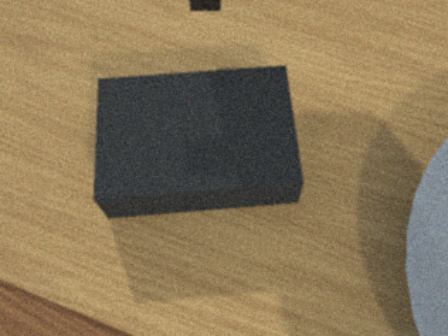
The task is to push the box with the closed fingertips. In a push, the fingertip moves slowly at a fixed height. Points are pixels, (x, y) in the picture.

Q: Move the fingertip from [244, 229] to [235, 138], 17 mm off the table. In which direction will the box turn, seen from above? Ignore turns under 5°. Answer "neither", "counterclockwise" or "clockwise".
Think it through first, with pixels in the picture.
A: In the picture, it goes mostly up.
The center of mass is at [198, 140]. Projected to the push's height, it's at [197, 136].
The push's line passes right of the center of mass.
Pushing up, right of the center of mass, turns it counterclockwise.
Answer: counterclockwise
